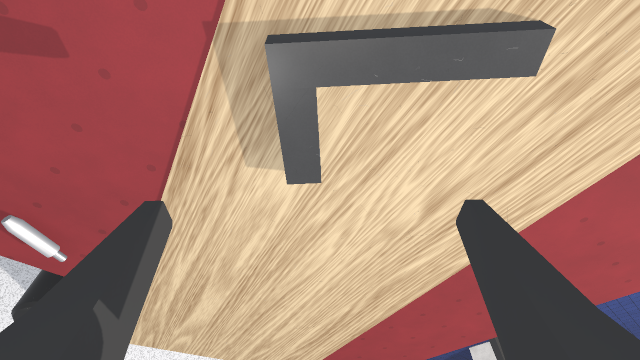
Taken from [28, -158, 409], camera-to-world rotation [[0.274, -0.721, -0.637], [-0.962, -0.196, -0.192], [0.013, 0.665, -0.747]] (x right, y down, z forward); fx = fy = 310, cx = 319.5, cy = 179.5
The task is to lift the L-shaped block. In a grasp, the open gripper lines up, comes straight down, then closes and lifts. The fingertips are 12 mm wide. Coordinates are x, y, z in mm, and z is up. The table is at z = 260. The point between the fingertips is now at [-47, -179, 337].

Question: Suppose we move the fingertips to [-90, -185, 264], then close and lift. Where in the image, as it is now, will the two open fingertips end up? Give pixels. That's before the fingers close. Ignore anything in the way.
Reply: [224, 169] and [388, 169]

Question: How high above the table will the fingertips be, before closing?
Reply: 4 mm

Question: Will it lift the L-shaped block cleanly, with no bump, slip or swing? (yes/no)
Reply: yes
